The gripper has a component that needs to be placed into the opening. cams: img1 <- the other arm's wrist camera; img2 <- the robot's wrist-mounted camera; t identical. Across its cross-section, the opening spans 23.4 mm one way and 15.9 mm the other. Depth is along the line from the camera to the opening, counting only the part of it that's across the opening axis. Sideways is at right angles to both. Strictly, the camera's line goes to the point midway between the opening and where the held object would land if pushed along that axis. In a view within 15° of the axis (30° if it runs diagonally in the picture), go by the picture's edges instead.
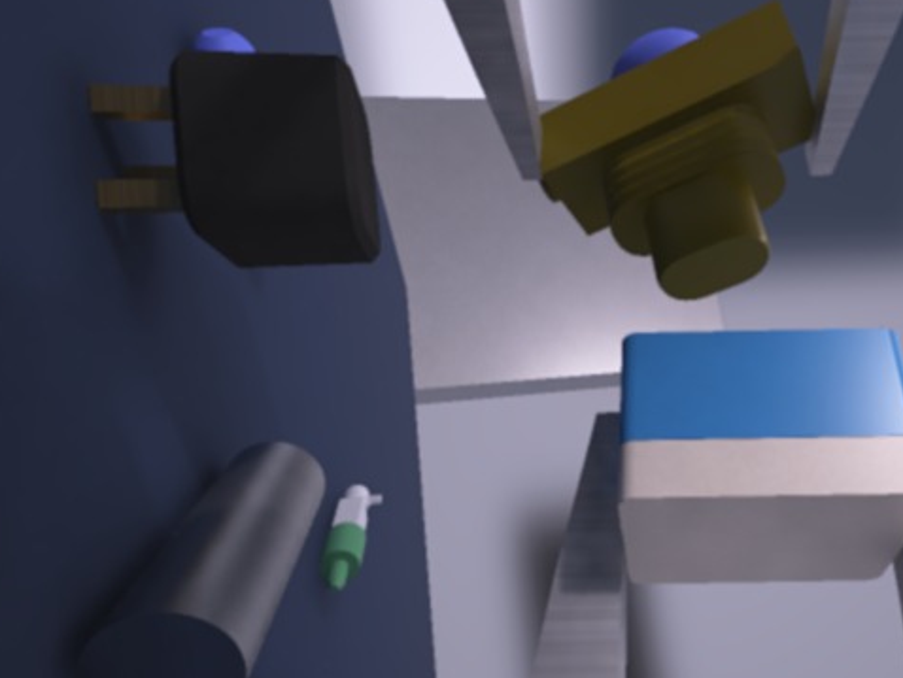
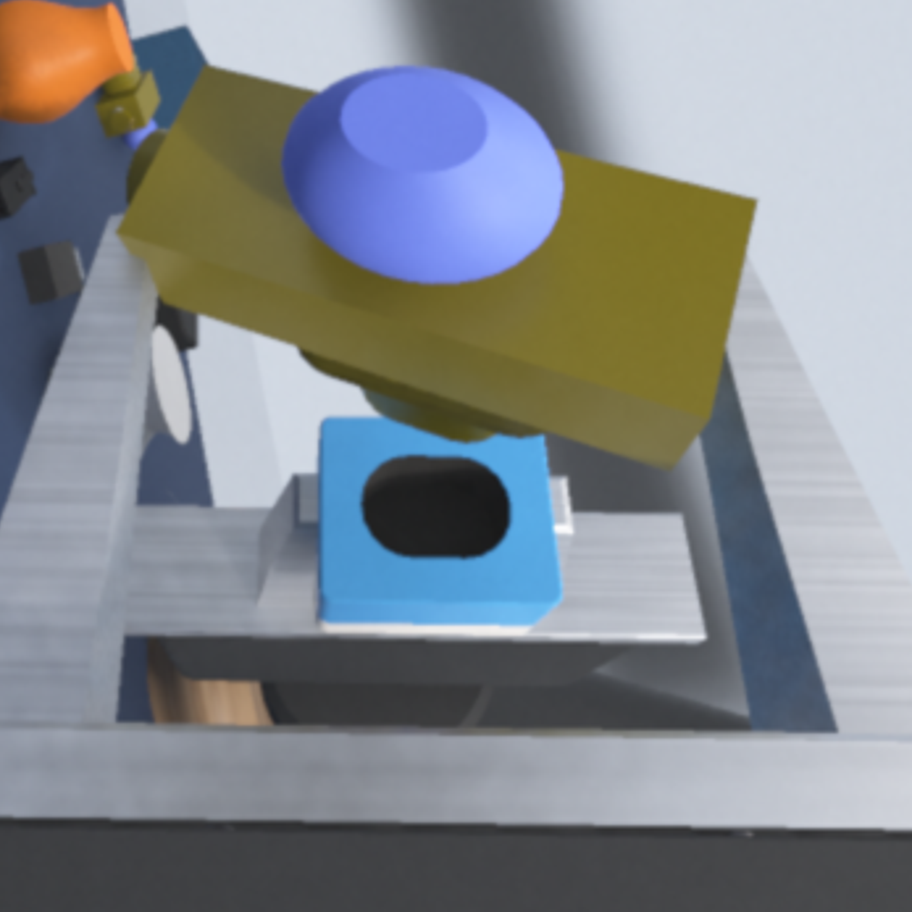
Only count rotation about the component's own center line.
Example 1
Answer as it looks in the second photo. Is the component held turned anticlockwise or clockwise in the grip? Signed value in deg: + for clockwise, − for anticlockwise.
21.2

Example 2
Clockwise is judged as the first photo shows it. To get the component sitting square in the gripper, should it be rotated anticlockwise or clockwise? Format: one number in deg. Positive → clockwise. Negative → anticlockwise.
21.2

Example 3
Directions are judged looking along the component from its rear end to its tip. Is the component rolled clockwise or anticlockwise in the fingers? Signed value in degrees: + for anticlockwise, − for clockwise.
-21.2

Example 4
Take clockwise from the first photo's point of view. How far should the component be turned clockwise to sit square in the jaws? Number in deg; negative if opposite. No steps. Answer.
21.2

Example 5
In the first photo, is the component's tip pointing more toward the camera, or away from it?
toward
